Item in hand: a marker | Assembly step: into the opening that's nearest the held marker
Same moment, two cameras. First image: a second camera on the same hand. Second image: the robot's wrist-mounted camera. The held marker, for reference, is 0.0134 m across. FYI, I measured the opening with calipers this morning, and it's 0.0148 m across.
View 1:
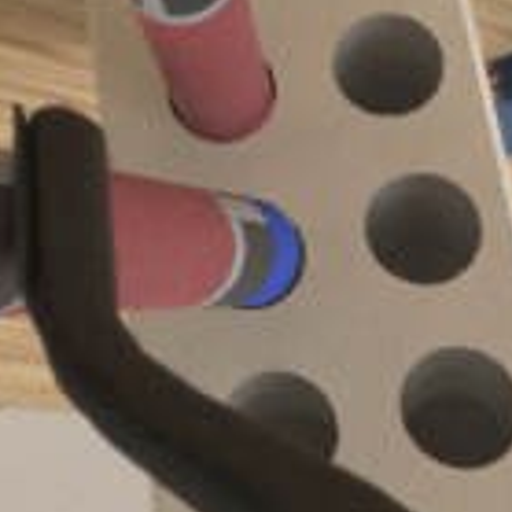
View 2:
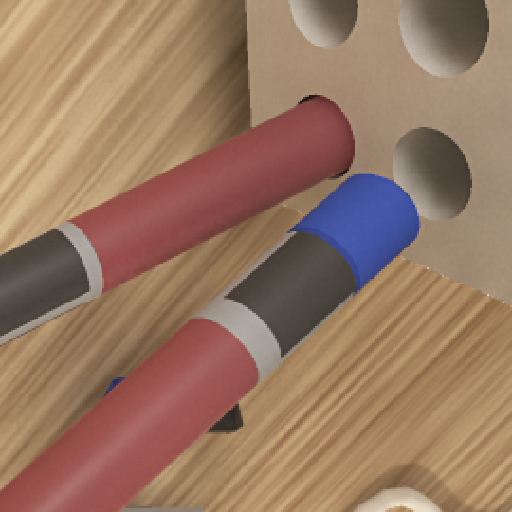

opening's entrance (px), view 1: (249,253)
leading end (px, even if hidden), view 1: (247,251)
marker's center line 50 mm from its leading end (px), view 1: (132,242)
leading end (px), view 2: (382,207)
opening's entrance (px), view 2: (430,175)
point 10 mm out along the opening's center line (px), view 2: (375,203)
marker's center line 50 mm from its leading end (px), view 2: (142,425)
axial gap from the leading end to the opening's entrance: 10.7 mm
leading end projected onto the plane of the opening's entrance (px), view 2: (441,176)
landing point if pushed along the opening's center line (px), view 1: (254,268)

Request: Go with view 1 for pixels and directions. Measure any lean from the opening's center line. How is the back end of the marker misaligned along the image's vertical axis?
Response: Tilted down

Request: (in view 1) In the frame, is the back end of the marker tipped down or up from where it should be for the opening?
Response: down

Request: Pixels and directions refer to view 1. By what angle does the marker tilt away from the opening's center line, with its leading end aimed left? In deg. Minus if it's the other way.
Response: -9
